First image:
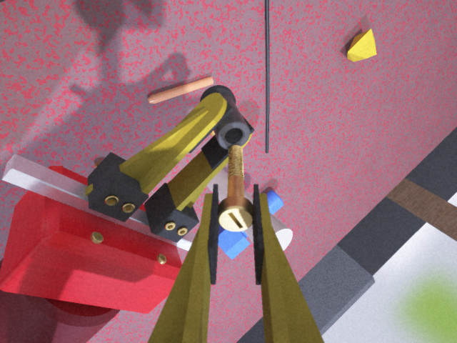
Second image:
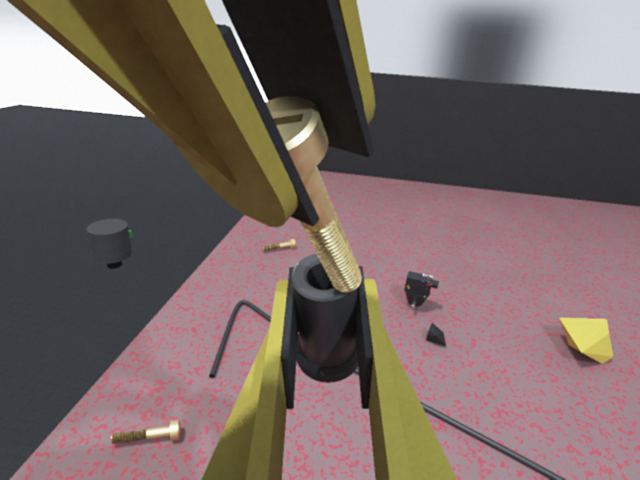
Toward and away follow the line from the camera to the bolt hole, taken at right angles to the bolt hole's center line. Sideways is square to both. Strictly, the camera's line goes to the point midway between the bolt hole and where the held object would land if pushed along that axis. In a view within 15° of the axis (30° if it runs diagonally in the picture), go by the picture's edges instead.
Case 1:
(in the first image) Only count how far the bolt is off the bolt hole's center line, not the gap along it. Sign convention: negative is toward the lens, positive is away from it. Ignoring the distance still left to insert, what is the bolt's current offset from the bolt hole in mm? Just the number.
5.4

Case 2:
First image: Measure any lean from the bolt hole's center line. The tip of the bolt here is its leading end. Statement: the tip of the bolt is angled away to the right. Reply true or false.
true

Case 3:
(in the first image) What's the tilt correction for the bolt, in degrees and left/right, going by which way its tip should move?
13° left

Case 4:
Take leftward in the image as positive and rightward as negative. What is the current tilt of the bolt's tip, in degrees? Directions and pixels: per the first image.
-13°

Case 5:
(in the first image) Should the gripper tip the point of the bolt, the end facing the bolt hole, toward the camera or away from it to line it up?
Toward the camera
